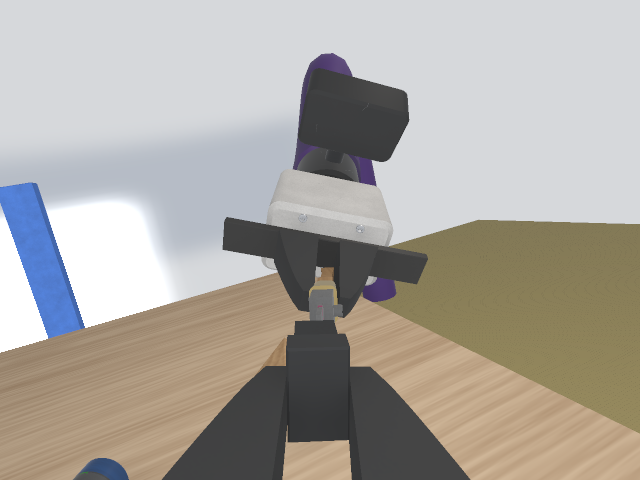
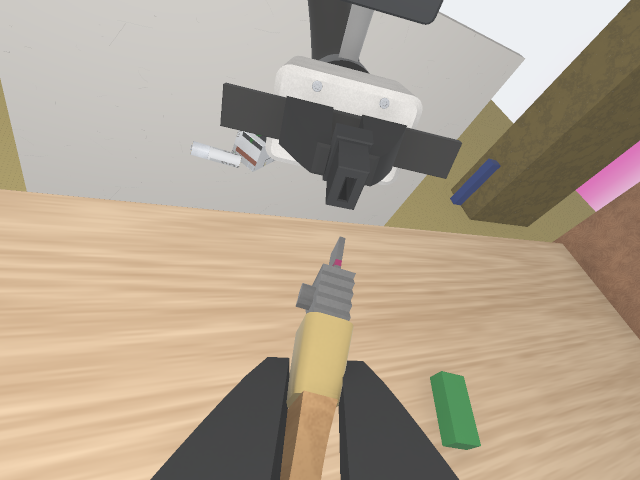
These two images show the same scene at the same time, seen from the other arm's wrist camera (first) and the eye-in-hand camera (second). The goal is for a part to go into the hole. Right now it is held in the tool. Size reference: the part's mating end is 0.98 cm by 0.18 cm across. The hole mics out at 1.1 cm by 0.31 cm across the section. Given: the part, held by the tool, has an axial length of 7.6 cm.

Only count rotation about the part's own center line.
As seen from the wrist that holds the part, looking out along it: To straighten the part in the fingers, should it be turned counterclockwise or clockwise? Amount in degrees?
counterclockwise, 14 deg

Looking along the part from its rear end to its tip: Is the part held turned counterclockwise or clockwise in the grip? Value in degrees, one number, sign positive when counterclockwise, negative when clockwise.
-14

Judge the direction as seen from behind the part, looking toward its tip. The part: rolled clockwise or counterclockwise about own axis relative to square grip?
clockwise

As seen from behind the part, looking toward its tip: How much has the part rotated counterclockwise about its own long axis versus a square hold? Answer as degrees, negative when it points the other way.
-14

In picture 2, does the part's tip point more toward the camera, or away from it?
away
